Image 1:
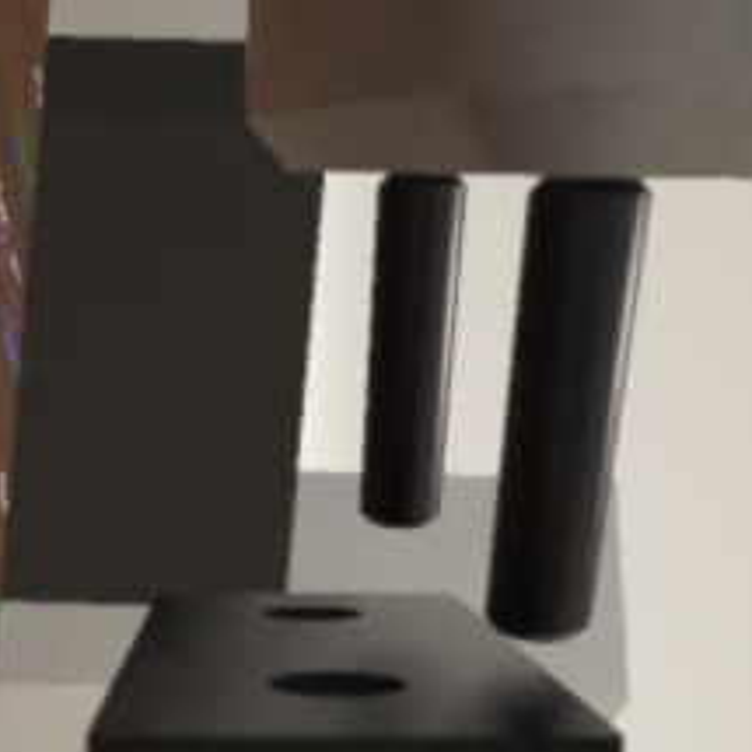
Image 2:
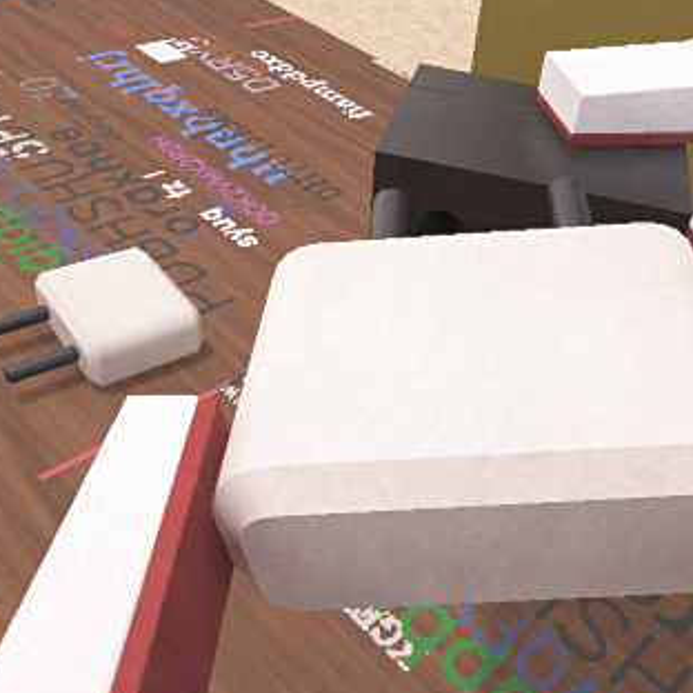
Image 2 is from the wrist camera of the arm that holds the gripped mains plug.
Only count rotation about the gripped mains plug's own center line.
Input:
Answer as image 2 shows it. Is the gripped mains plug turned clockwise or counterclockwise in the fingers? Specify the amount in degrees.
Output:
4.6 deg counterclockwise
